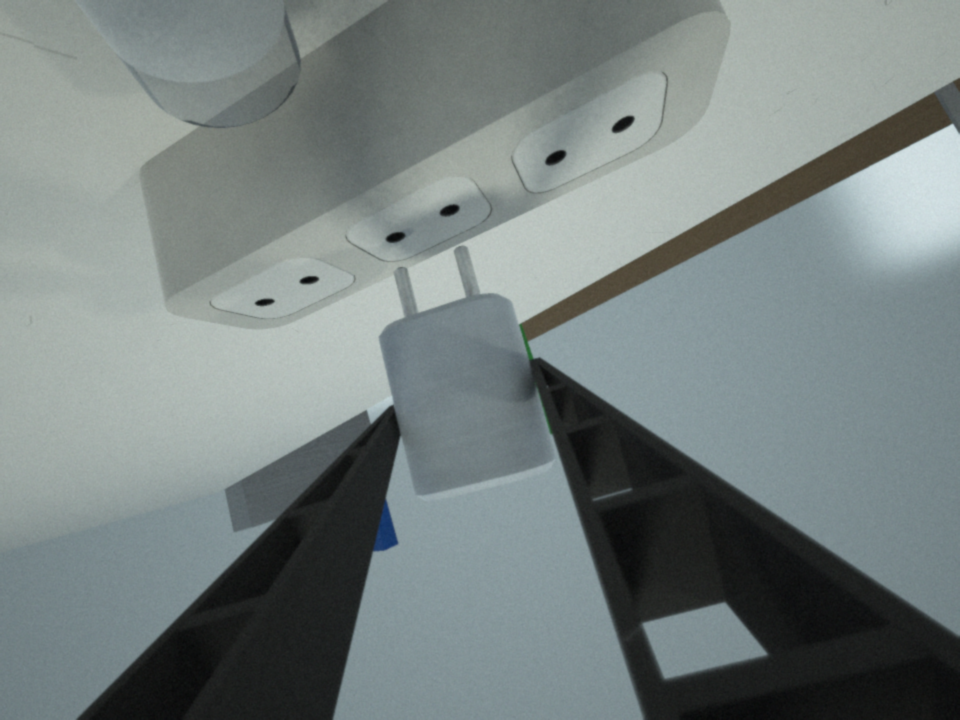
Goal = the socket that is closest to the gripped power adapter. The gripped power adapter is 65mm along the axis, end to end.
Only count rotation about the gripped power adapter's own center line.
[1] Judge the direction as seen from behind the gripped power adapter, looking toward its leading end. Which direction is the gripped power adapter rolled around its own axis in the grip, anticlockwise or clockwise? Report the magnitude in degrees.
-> 4° anticlockwise
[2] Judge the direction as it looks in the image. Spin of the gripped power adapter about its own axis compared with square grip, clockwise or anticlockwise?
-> Anticlockwise
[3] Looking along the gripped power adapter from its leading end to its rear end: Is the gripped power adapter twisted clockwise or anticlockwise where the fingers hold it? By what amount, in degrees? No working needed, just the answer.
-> 4° clockwise
